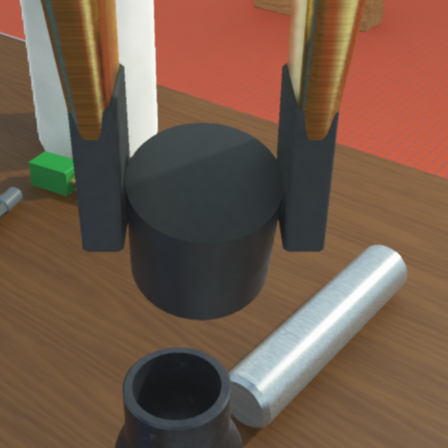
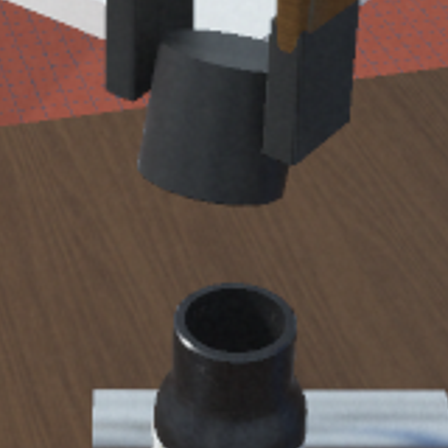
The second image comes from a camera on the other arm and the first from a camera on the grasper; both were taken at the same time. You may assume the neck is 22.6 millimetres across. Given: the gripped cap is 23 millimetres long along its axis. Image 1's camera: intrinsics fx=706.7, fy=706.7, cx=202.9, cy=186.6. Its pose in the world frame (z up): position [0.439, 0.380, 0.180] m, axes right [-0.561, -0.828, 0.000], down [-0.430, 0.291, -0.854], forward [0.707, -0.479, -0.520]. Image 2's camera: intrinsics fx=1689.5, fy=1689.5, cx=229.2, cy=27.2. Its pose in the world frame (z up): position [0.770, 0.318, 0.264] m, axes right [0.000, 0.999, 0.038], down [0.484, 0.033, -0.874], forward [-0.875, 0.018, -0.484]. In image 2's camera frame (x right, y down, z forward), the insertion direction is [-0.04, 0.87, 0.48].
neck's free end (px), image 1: [176, 384]
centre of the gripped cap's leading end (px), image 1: [199, 260]
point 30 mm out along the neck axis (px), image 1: [173, 269]
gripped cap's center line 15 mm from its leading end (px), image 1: [202, 210]
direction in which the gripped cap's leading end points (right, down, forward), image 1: [-0.04, 0.65, 0.76]
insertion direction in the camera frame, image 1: [0.00, 0.85, 0.52]
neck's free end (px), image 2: [235, 319]
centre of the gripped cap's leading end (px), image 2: [210, 179]
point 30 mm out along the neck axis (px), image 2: [242, 182]
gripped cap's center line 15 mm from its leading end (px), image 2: [226, 97]
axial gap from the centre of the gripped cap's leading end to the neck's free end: 30.0 mm
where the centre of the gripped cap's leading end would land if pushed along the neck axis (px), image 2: [205, 317]
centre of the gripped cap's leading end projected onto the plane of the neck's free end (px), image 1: [200, 374]

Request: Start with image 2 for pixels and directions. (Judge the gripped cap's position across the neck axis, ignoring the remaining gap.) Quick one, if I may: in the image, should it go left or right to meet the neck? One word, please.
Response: right

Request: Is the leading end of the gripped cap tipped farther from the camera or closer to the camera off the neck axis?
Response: closer

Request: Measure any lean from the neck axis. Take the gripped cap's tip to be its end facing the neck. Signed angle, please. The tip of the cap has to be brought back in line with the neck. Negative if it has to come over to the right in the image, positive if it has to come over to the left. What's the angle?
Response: -8°
